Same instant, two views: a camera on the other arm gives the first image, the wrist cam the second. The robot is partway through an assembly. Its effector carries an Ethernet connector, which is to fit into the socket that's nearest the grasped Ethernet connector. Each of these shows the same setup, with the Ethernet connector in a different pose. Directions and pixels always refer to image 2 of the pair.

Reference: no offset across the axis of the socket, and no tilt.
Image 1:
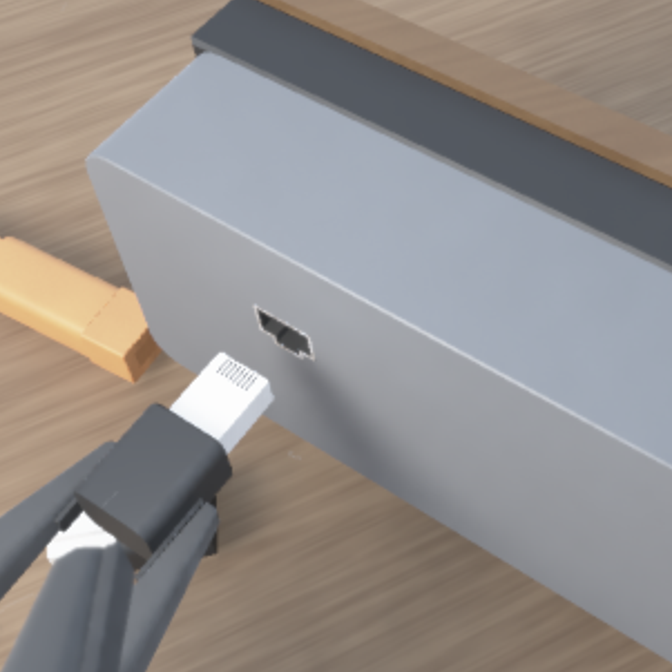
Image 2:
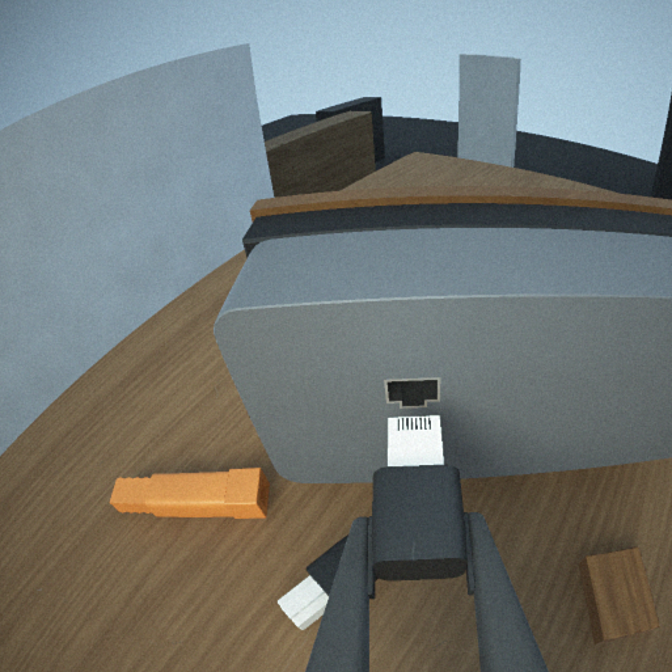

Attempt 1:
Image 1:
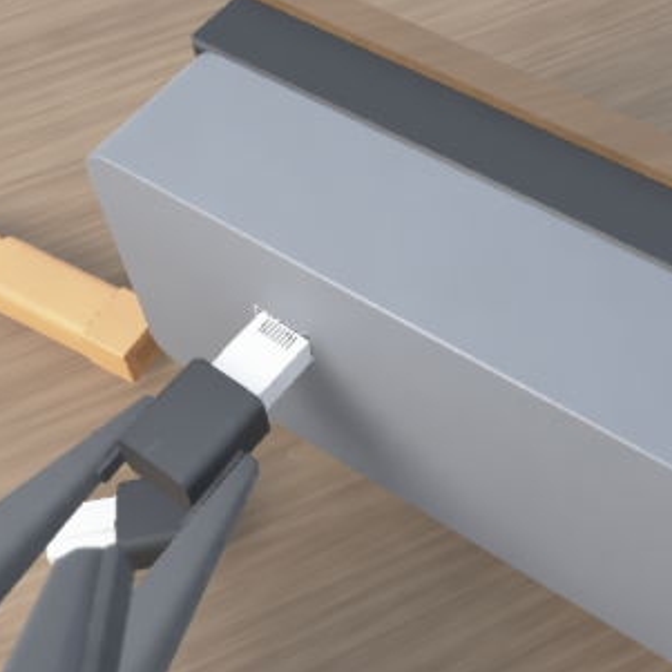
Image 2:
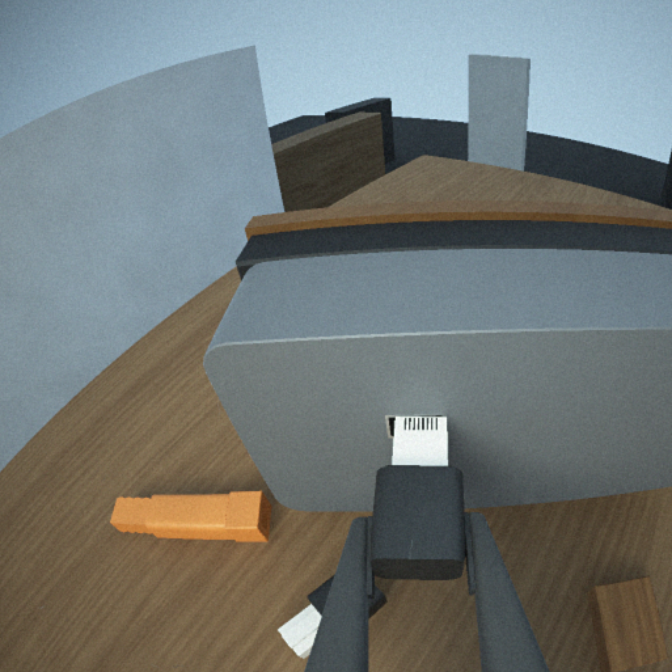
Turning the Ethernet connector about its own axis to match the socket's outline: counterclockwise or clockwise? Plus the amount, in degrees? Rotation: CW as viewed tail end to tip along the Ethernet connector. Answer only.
counterclockwise, 1°

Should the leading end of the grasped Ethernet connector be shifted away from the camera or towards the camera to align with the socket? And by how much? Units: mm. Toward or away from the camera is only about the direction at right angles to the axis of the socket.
away, 0.8 mm
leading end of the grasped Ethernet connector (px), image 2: (421, 425)
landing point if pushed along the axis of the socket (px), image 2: (421, 423)
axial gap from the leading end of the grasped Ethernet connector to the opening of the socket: 0.4 mm

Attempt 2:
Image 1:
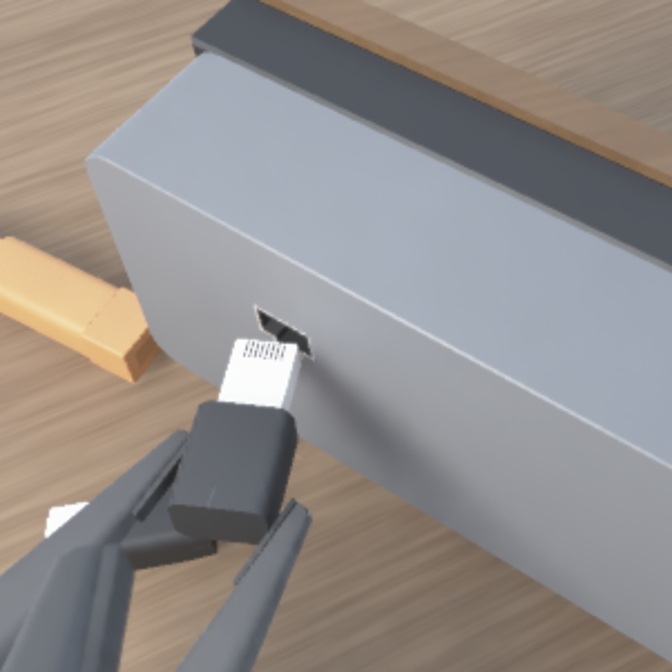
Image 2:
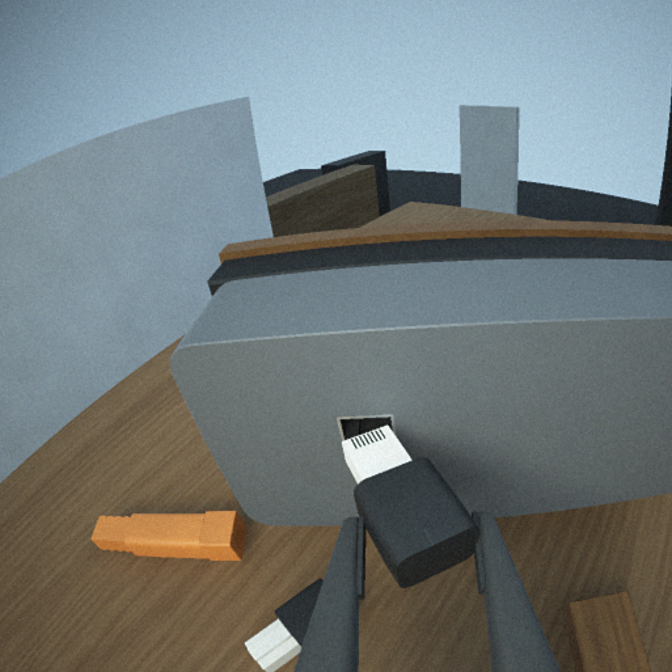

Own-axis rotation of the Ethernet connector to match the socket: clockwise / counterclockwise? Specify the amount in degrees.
counterclockwise, 2°

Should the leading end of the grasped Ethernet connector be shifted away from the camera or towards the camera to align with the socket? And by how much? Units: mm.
towards, 0.1 mm
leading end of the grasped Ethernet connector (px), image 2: (366, 442)
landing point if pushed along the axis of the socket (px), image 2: (367, 429)
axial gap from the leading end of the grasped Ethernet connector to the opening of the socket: 4.5 mm

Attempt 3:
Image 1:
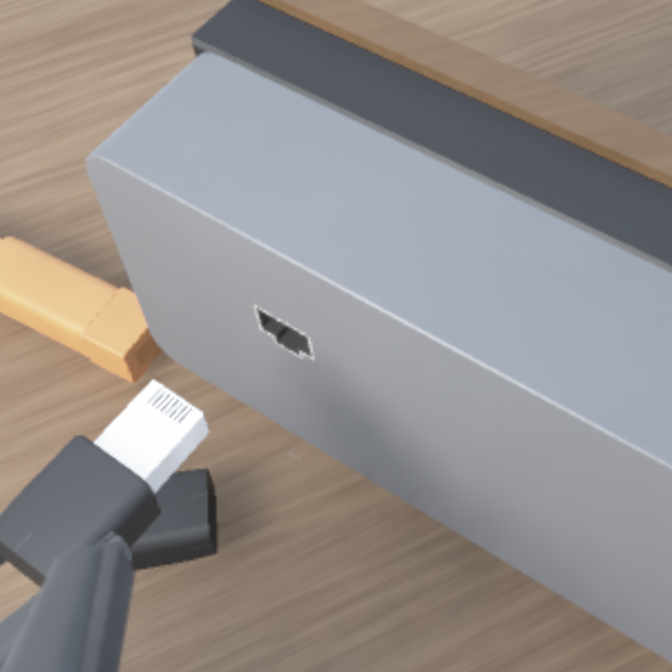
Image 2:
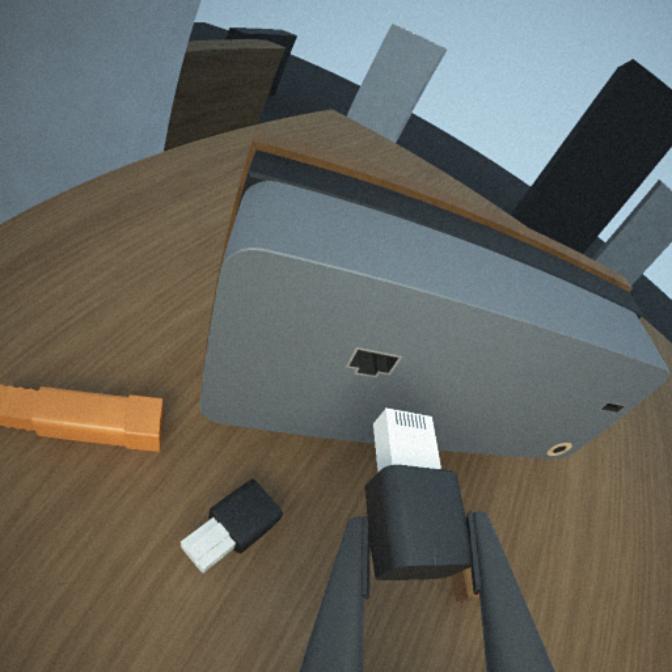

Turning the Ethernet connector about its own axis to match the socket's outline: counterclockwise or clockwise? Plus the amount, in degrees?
counterclockwise, 2°

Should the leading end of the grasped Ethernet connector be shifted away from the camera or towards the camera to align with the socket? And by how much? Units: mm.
away, 9.6 mm
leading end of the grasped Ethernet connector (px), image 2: (402, 419)
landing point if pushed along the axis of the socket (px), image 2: (389, 336)
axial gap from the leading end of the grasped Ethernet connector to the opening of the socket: 25.7 mm
